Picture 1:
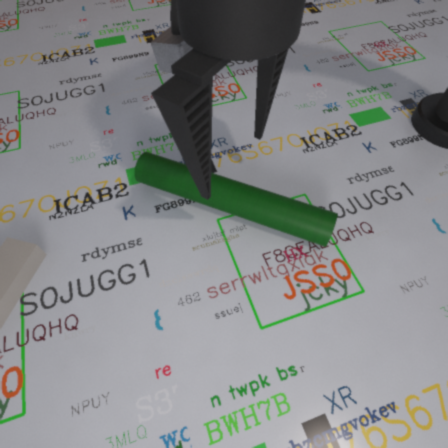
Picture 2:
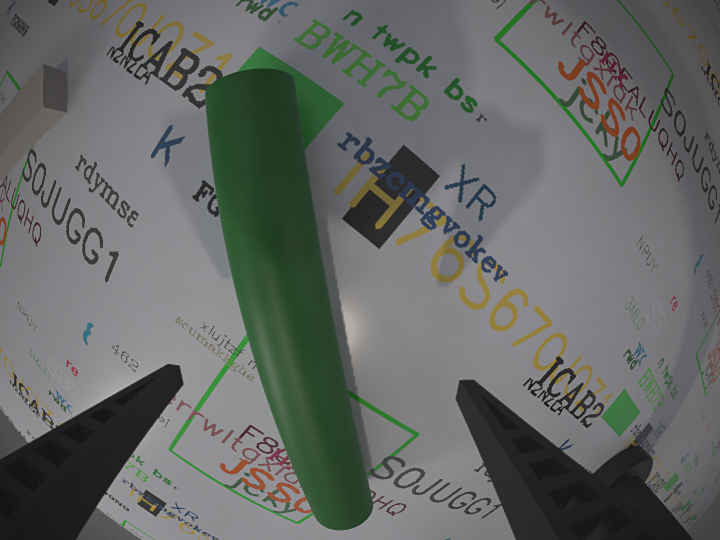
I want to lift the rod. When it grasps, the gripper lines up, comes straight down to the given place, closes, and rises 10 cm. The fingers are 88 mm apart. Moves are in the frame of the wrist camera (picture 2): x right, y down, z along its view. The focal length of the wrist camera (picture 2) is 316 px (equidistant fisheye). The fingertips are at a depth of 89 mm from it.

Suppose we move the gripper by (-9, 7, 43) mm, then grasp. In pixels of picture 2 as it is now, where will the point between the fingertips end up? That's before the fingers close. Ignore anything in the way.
(308, 366)

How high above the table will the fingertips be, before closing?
11 mm

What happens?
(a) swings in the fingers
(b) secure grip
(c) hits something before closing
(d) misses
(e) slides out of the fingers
b

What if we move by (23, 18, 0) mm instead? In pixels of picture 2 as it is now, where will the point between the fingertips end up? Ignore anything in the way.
(388, 441)

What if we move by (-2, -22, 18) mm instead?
(314, 310)

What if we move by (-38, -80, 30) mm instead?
(235, 162)
